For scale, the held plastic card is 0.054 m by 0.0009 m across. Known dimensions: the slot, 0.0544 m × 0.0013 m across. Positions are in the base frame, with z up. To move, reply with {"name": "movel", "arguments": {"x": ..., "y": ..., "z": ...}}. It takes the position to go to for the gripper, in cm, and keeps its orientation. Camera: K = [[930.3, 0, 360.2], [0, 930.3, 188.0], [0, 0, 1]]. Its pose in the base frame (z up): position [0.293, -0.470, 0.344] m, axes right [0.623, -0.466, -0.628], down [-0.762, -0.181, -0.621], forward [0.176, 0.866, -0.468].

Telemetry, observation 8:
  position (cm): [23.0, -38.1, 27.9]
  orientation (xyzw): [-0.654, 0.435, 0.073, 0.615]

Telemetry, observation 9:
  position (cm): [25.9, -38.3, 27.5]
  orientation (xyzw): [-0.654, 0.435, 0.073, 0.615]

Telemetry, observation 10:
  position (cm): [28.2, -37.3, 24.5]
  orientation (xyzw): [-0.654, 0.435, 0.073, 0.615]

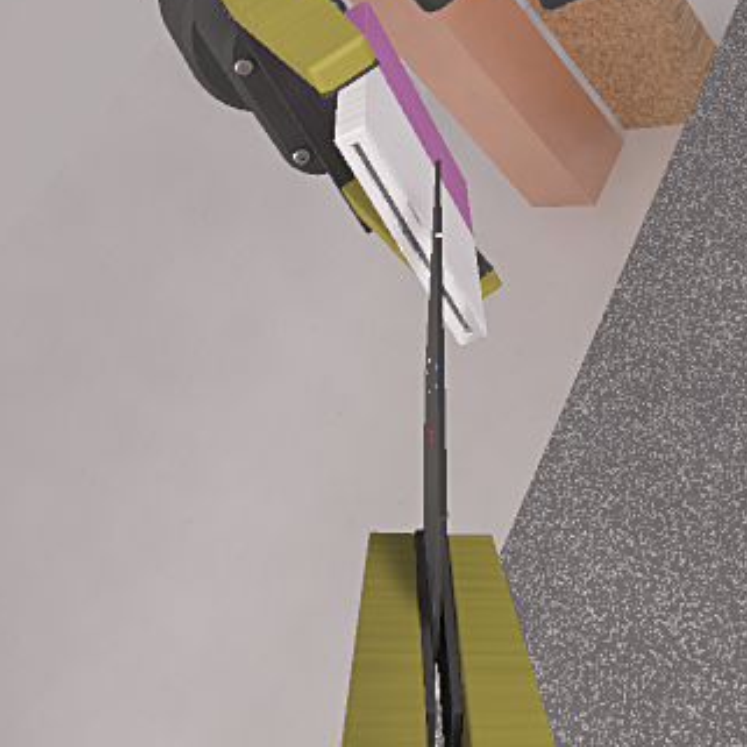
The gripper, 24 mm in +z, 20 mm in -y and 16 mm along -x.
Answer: {"name": "movel", "arguments": {"x": 26.6, "y": -39.3, "z": 26.9}}

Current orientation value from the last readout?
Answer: [-0.654, 0.435, 0.073, 0.615]

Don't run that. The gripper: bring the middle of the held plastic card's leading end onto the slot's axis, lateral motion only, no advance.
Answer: {"name": "movel", "arguments": {"x": 28.2, "y": -37.3, "z": 25.0}}
